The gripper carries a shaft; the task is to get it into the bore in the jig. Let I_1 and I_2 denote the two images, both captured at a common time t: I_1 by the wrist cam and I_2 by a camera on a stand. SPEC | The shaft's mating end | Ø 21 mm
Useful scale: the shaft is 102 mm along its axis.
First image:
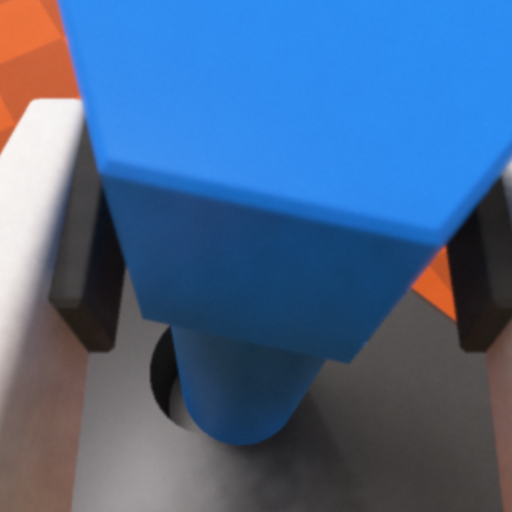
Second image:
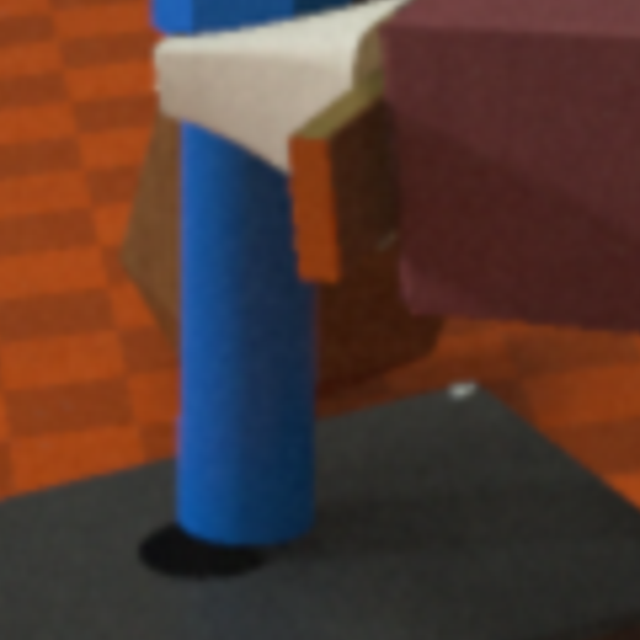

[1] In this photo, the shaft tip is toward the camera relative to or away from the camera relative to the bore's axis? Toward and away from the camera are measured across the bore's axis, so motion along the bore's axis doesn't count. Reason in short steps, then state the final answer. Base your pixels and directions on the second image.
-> The second image: lower end at (246,519), bore at (213,546)
The first image: lower end at (241,381), bore at (214,366)
Let g be the gap along the axis, d the offset away from the second image's camera, and s the offset to the right in the second image
s ≈ 5.6 mm
In the second image it looks 3.7 mm out along the axis: 0.9 g + 0.43 d = 3.7
In the first image it looks 3.8 mm across the axis (right is positive): 0.99 d + 0.15 s = 3.8
Solving: g = 2.7 mm, d = 3.0 mm
Final answer: away

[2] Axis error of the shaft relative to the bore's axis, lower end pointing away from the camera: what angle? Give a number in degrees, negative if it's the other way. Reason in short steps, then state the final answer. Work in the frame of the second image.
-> If it were straight, the shaft would be seen about 65° from end-on
It's seen about 68° from end-on
Its back end leans 68 - 65 = 3° away from the camera, so its lower end points toward the camera
Final answer: -3

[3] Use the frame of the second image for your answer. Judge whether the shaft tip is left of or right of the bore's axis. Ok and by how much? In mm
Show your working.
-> Lower end at (246,519), bore at (213,546)
Gap along the axis ≈ 2.7 mm
Pushed straight in, it lands at (248,534)
Its miss has a component of 35.8 px right
Scale that way ≈ 6.4 px/mm
Offset = 35.8 / 6.4 = 5.6 mm
Final answer: right, 5.6 mm
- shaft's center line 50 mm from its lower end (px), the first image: (258,294)
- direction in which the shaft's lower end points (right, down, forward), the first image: [-0.10, 0.50, 0.86]
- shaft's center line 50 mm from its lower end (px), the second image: (249,214)
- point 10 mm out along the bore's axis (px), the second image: (207,488)
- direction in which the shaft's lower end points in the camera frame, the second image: [0.01, 0.95, 0.31]
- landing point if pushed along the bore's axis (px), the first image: (242,385)
